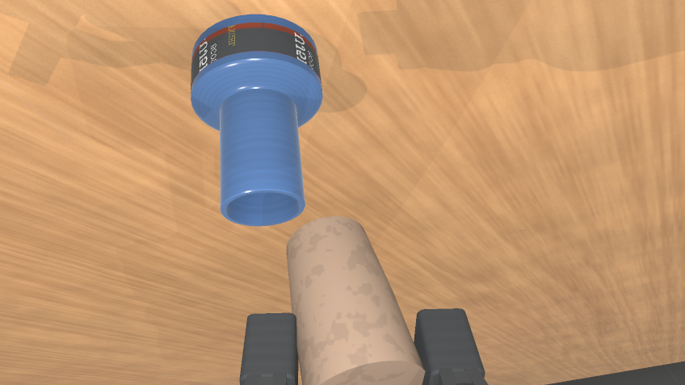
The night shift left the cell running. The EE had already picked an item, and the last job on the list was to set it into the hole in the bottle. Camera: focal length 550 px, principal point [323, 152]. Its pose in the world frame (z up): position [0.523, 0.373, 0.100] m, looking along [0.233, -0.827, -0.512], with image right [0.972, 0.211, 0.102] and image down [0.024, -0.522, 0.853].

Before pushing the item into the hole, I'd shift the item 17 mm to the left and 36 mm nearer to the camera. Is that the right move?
No. That move goes the wrong way. Tilt the item's tail end 6° to the left and 17° further from the camera, pivoting on its leading end. Shift the item 17 mm to the left and 36 mm further from the camera. Then slide it straight in.

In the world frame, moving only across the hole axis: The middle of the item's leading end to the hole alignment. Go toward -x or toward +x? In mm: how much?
-x, 10 mm

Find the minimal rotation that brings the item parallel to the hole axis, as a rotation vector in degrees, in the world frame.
[18, -3, 0]

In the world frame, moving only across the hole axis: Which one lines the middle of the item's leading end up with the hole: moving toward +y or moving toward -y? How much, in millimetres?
-y, 38 mm

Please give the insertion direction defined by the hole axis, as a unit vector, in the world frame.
[0.00, 0.00, -1.00]

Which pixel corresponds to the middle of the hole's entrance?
[263, 209]

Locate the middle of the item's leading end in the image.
[326, 243]

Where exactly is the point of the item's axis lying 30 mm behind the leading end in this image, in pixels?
[356, 355]

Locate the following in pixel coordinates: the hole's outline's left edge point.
[225, 212]

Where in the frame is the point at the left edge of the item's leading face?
[286, 251]

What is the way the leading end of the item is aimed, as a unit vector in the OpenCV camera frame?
[-0.21, -0.66, 0.73]

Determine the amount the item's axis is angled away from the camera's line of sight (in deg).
53°

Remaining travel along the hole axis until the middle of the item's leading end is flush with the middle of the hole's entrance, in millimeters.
28 mm

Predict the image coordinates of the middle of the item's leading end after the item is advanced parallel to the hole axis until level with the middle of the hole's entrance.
[315, 148]
